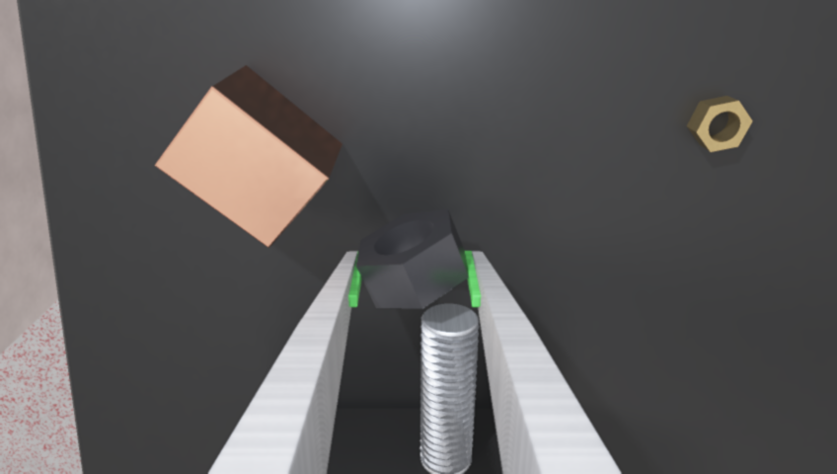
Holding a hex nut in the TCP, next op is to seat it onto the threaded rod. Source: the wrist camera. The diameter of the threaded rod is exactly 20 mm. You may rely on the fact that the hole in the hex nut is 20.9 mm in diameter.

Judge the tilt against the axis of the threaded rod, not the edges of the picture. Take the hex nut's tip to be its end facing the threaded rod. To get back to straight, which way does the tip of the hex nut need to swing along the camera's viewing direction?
Toward the camera
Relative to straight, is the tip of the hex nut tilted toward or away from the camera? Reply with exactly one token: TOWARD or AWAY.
AWAY
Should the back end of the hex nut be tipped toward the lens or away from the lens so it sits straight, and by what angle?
Away from the lens, 2°
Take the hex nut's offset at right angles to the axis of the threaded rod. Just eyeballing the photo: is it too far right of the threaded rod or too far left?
It's too far left.
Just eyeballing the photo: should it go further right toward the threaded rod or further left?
It should go further right.
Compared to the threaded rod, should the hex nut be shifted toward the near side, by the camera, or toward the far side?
Toward the near side, 4.2 mm.
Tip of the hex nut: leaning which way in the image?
Right
